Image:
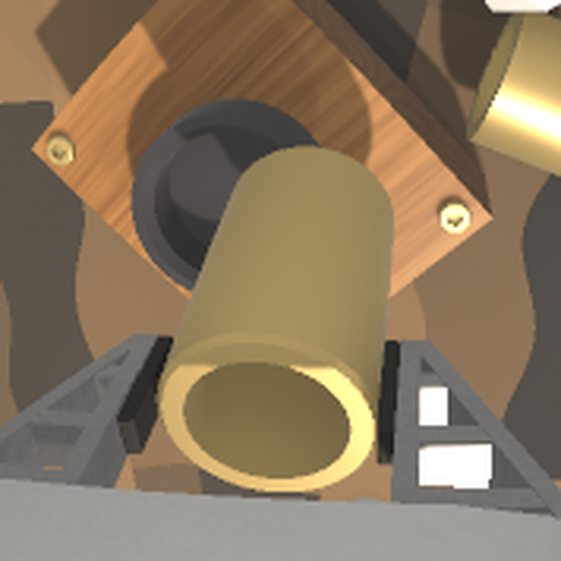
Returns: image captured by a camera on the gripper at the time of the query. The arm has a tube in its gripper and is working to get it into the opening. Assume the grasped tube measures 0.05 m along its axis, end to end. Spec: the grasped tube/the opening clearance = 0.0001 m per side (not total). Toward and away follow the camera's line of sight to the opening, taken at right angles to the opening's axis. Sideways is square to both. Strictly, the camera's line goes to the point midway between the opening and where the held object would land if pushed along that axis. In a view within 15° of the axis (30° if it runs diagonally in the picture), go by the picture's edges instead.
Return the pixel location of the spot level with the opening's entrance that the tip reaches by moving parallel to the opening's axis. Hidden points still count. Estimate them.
[314, 210]
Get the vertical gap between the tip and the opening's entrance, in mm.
5.4
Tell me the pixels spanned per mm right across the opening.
5.1
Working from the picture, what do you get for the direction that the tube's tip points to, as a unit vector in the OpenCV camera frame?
[-0.01, -0.64, 0.77]
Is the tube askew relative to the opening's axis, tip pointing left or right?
Left
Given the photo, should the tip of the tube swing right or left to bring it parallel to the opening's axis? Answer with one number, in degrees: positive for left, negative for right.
-4.9
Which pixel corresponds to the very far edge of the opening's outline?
[197, 275]
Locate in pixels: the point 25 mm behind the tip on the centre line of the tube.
[291, 306]
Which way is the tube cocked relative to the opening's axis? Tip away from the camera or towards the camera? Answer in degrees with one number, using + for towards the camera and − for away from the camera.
+8.0
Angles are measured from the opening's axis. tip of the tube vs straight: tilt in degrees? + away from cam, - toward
-8.0°
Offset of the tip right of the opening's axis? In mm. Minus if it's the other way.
+15.1
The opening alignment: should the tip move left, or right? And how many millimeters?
15.1 mm left
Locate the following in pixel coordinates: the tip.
[310, 221]
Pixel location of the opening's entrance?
[226, 212]
